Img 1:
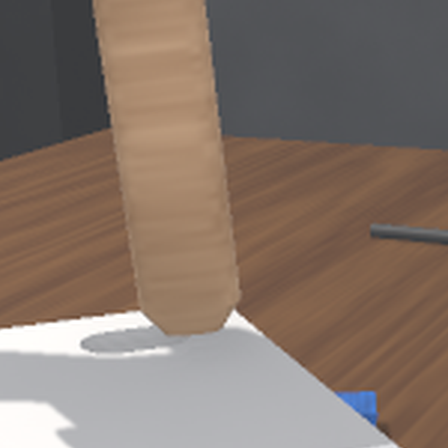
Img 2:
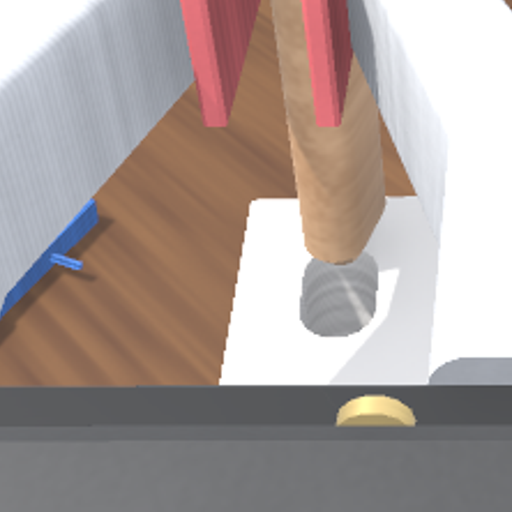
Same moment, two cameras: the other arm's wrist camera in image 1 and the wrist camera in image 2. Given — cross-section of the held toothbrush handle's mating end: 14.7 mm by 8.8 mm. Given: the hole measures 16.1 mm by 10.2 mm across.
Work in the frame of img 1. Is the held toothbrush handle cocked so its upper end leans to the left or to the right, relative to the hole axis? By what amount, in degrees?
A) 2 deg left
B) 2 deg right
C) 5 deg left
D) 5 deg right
C

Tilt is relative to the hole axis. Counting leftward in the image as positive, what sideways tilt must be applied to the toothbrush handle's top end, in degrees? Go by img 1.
-5°

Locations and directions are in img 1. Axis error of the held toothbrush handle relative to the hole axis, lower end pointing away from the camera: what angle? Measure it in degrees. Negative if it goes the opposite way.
-1

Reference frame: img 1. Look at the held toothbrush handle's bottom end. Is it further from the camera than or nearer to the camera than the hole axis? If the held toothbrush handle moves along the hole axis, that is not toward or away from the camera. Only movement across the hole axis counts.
Further

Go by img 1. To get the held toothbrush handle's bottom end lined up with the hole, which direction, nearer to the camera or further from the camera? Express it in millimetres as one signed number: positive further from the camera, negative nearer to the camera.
-1.7

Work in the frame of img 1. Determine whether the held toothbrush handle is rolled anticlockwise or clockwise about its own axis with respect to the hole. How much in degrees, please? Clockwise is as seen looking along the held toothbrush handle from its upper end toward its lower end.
21 deg clockwise
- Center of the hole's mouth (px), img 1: (135, 339)
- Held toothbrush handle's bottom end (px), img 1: (193, 329)
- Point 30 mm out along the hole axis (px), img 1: (121, 128)
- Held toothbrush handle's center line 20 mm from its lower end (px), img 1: (175, 193)
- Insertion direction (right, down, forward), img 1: [0.03, 0.91, 0.41]
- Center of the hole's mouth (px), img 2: (339, 290)
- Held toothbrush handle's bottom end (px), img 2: (347, 240)
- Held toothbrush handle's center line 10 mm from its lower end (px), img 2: (342, 190)
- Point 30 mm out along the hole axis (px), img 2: (329, 114)
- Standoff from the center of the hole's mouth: 0.5 mm
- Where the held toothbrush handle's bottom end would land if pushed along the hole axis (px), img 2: (348, 243)
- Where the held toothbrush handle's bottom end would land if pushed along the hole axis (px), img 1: (193, 332)
